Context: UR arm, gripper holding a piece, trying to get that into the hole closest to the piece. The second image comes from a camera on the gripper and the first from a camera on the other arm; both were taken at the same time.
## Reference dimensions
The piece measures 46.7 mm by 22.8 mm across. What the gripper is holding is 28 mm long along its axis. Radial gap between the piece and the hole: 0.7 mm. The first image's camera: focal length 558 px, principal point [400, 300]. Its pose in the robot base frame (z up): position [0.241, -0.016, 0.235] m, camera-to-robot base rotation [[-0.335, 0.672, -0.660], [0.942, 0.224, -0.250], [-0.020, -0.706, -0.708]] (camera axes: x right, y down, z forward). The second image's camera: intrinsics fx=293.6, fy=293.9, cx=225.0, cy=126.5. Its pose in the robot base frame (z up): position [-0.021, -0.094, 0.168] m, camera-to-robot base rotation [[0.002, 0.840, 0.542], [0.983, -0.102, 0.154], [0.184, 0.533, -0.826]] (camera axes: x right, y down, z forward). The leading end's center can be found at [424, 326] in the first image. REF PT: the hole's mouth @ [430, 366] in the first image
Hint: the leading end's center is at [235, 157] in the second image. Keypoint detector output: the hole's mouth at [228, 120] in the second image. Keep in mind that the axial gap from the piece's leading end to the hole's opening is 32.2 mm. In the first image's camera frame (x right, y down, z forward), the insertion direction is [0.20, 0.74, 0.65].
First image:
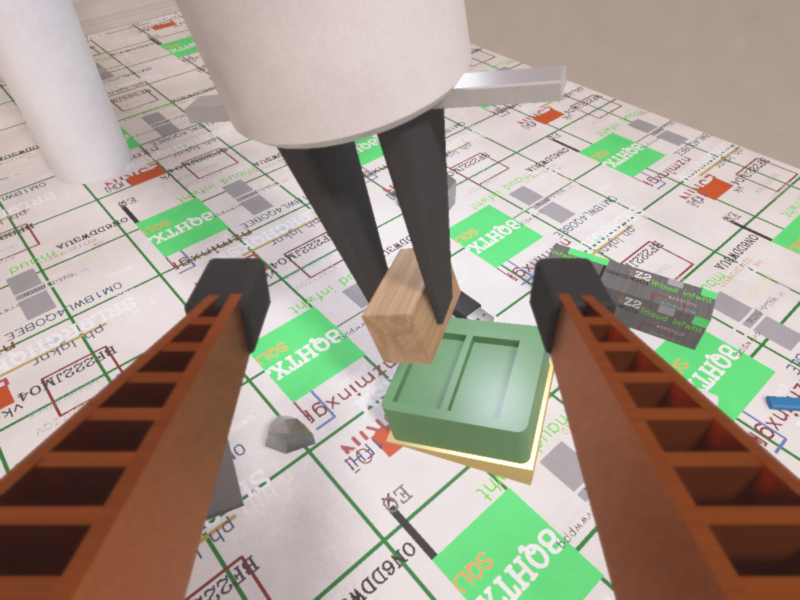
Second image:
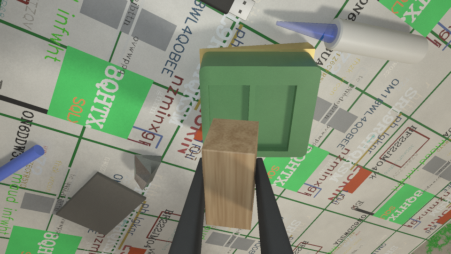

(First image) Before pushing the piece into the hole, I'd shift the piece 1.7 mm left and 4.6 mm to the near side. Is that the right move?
No. That move goes the wrong way. Tilt the piece's tail end 6.5° right and 5.4° to the near side, pivoting on its leading end. Shift the piece 1.7 mm left and 4.6 mm to the far side. Then push it straight in.
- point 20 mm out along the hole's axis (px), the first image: [423, 339]
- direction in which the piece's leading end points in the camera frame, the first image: [0.32, 0.76, 0.56]
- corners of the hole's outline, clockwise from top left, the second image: [208, 85], [249, 85], [246, 151], [210, 150]
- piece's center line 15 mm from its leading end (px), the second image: [231, 175]
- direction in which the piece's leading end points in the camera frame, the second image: [0.16, -0.51, 0.85]
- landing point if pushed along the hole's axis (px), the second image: [234, 124]
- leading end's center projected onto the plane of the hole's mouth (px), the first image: [435, 372]
